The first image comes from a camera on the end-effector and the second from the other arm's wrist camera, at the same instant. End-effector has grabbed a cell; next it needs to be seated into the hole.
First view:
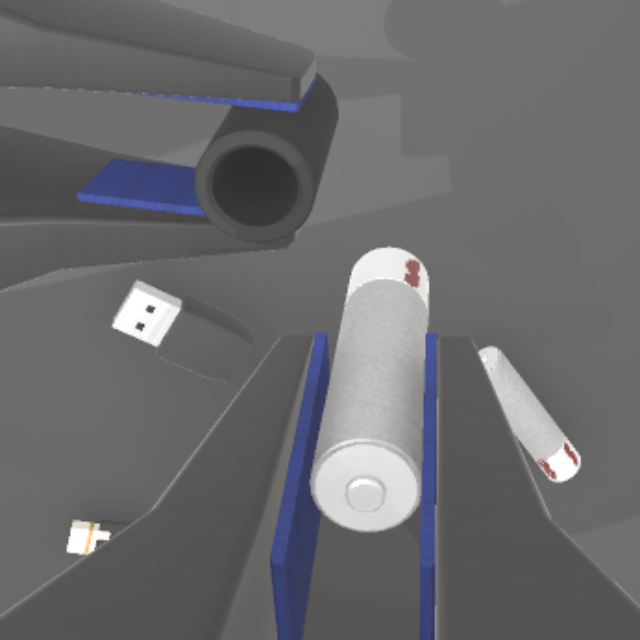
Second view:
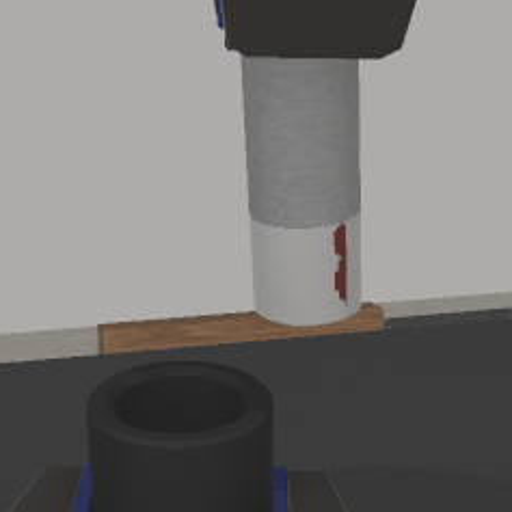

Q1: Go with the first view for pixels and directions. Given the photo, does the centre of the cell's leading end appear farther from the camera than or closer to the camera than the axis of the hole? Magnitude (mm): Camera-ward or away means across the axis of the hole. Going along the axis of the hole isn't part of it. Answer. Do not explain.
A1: 8.0 mm farther
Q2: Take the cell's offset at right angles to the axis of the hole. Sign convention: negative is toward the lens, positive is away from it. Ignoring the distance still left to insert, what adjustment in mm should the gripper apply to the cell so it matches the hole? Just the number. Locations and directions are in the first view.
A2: -8.0
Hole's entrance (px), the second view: (179, 397)
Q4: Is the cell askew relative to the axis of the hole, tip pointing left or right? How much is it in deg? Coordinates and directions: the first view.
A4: 1° right
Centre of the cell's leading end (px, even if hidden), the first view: (389, 282)
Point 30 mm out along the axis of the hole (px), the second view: (169, 34)
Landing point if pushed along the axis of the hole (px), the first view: (389, 279)
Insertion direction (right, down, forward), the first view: [0.04, -0.42, 0.91]
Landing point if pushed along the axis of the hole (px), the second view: (307, 314)
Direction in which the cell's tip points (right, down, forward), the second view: [0.08, 0.91, 0.41]
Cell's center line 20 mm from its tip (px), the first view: (381, 357)
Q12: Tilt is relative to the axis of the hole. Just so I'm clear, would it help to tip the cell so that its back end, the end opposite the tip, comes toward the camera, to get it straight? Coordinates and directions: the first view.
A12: No
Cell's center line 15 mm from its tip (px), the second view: (302, 158)
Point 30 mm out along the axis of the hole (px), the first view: (202, 305)
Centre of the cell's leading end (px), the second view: (307, 307)
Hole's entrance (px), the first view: (254, 189)
